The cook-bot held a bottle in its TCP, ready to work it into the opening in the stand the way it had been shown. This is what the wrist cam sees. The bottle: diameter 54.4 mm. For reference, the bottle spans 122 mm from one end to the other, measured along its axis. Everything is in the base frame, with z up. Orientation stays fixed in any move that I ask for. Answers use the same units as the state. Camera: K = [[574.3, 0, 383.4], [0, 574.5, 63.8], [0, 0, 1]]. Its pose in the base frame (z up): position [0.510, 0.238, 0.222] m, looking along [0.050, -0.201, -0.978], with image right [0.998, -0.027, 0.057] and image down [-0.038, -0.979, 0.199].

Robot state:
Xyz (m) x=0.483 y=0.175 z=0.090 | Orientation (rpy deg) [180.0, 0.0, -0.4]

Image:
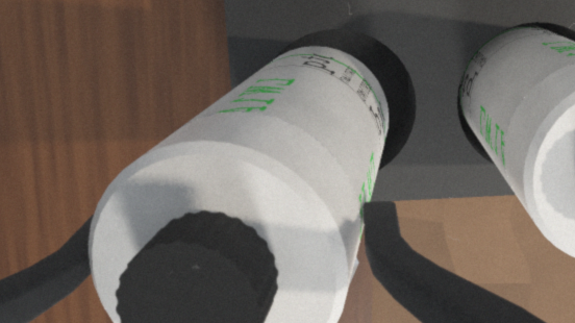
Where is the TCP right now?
x=0.483 y=0.175 z=0.090
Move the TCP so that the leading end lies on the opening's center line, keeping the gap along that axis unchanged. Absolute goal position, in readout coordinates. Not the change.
x=0.490 y=0.176 z=0.090
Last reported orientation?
[180.0, 0.0, -0.4]
